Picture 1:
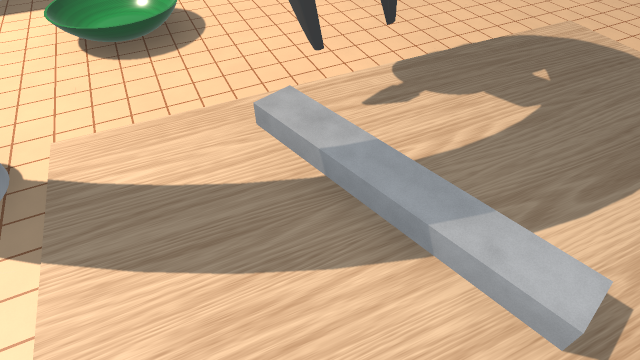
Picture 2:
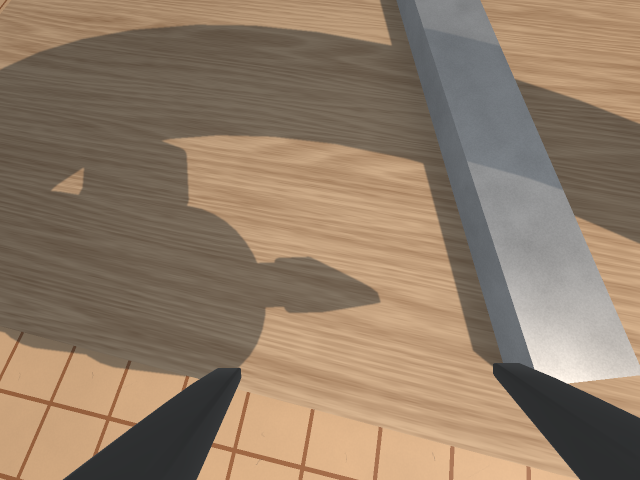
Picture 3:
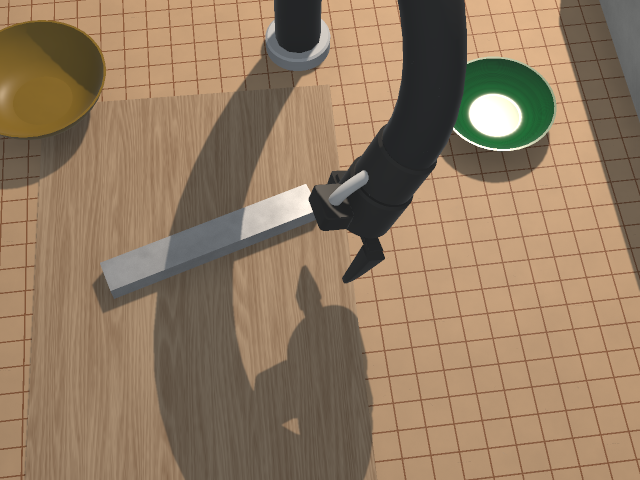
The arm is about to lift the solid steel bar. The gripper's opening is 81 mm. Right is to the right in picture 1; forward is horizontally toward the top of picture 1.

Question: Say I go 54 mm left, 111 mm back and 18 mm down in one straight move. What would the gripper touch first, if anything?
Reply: Nothing
